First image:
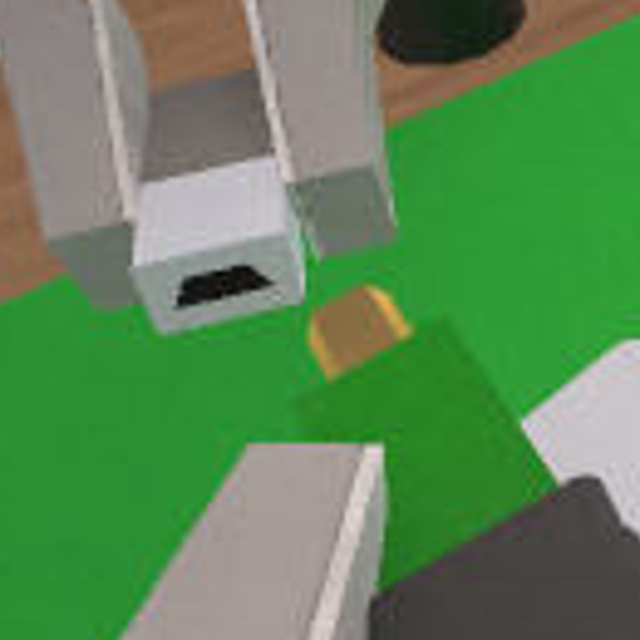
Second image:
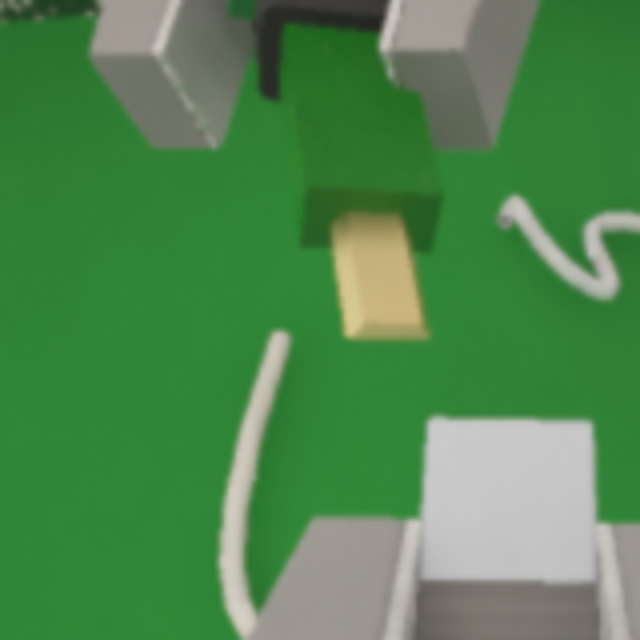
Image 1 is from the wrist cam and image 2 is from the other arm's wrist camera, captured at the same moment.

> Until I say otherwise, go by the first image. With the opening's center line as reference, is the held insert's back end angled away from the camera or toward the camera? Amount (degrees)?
3° toward
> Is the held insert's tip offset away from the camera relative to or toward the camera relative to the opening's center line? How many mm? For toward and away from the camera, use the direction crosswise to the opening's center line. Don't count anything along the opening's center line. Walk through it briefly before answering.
The first image: tip at x=342, y=306, opening at x=220, y=284
The second image: tip at x=391, y=330, opening at x=510, y=447
Let g be the gap along the axis, d the offset away from the first image's camera, and s the offset to the right in the first image
s ≈ 8.7 mm
In the first image it looks 1.3 mm out along the axis: 0.51 g + 0.86 d - 0.06 s = 1.3
In the second image it looks 8.9 mm out along the axis: 0.79 g - 0.6 d - 0.15 s = 8.9
Solving: g = 10.0 mm, d = -3.8 mm
Answer: 3.8 mm toward
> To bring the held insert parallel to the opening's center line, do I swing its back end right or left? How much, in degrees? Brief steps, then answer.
Tip at x=342, y=306
30 mm back along its center line: x=477, y=550
If it were straight, that would be at x=376, y=588
The difference has a component of 102.2 px right
At about 18.04 px/mm, that's 102.2 / 18.04 = 5.7 mm
Its back end leans asin(5.7 / 30) = 11° that way, so its tip points left
Answer: 11° left
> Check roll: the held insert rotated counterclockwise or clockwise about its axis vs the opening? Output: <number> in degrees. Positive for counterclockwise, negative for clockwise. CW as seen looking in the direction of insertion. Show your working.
Across its tip, its midline runs from x=302, y=328 to x=381, y=284
Matched to the opening, that would run from x=299, y=321 to x=384, y=291
So it's rolled about 12° counterclockwise
Answer: 12
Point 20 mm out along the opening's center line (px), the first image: x=219, y=438
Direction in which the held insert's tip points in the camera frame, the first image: [-0.41, -0.53, 0.75]
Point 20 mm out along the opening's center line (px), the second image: x=513, y=260
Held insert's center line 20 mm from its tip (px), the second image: x=361, y=162
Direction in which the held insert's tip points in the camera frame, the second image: [0.21, 0.82, -0.54]
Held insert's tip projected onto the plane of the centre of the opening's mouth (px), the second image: x=381, y=431
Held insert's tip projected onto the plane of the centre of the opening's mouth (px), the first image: x=334, y=238
